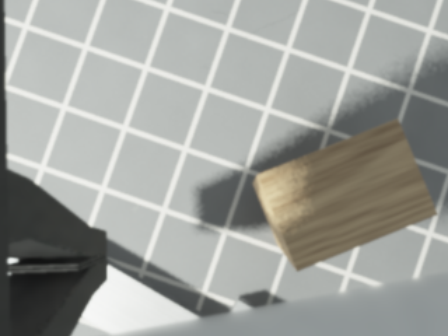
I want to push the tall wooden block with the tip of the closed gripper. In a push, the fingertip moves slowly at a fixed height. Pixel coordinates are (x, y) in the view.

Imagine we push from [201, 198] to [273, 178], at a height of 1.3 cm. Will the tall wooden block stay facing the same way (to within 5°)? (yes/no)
no
